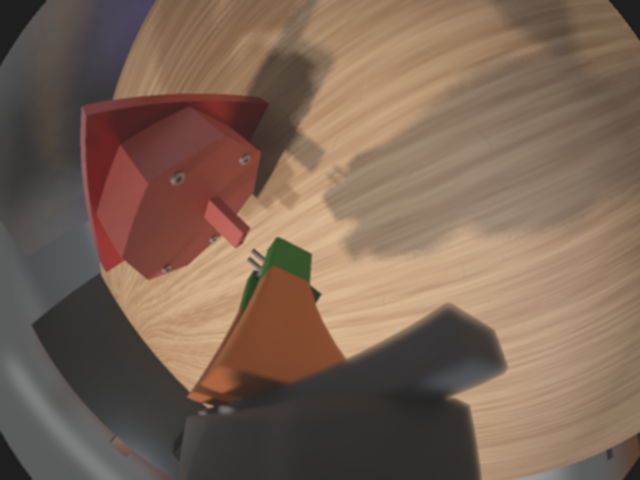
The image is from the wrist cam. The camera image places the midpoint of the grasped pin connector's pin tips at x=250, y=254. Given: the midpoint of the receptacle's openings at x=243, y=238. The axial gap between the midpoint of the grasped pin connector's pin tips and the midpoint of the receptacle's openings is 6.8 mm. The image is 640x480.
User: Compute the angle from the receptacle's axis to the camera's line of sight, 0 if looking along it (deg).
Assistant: 74°

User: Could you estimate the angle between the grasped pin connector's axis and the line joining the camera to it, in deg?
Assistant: 76°

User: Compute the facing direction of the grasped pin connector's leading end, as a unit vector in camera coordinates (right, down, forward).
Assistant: [-0.77, -0.63, 0.01]

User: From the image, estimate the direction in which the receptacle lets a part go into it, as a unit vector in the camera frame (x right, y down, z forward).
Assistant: [-0.75, -0.67, -0.01]

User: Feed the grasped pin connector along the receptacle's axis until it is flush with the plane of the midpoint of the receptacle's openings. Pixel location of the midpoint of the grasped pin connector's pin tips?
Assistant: x=238, y=243

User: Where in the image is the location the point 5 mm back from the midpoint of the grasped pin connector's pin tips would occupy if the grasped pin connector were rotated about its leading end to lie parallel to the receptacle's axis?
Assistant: x=259, y=262

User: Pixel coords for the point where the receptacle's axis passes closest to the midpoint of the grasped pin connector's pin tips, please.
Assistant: x=254, y=250

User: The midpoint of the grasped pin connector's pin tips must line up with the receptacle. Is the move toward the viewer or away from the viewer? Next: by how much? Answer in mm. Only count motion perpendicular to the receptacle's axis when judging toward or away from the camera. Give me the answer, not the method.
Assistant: Away, 0.9 mm

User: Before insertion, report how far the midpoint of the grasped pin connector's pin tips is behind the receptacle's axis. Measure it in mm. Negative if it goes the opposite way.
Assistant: -0.9

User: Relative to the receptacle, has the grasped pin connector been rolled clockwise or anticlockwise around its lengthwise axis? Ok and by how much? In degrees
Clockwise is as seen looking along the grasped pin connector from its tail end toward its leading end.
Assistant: Can't tell exactly from this view: probably between 18° clockwise and 11° anticlockwise. I'd look again from closer, or from another side.

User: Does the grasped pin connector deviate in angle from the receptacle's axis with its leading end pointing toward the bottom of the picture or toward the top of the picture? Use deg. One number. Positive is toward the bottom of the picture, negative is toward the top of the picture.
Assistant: +2

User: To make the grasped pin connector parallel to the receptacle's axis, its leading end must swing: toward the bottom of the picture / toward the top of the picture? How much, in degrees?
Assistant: Up, 2°
